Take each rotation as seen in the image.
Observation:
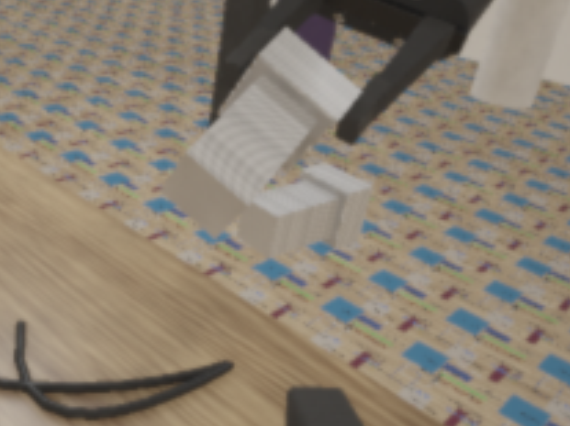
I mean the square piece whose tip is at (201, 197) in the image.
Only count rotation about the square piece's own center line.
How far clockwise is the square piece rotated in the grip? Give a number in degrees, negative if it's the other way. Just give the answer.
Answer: 20.9
